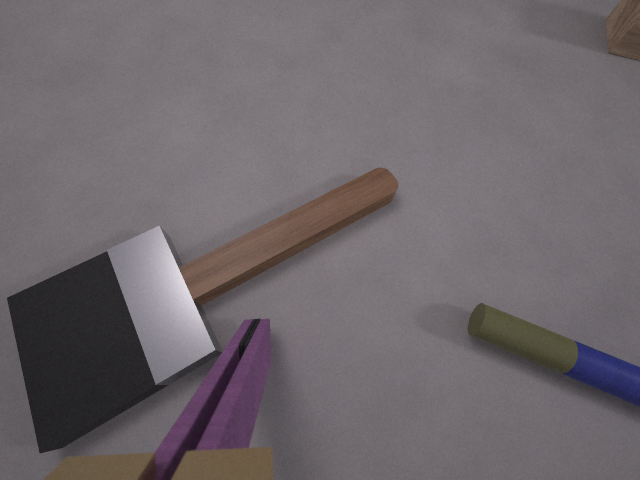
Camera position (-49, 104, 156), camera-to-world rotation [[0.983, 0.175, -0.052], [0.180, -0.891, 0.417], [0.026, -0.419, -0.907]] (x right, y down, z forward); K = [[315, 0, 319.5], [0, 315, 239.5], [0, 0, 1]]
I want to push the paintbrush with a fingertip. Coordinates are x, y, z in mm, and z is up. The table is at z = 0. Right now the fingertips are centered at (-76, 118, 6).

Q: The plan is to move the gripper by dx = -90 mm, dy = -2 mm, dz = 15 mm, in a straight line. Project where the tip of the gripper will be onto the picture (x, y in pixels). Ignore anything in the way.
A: (44, 301)

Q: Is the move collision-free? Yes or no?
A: No

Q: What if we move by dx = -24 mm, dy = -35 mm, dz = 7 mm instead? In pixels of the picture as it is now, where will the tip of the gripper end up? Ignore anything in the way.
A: (172, 417)
